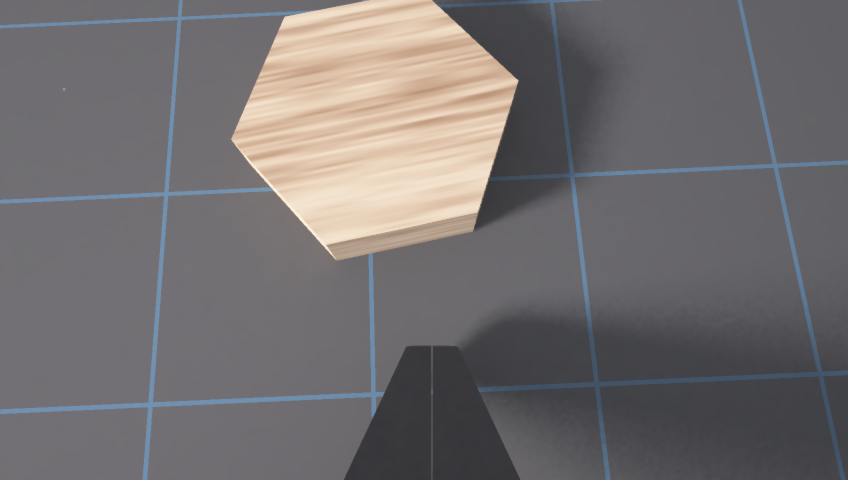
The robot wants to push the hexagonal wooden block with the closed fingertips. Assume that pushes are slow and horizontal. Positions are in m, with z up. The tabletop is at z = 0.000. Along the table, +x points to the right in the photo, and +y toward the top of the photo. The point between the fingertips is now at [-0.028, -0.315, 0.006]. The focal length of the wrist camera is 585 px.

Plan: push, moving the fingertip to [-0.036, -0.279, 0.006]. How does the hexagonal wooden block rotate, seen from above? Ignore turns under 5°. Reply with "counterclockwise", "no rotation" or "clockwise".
no rotation
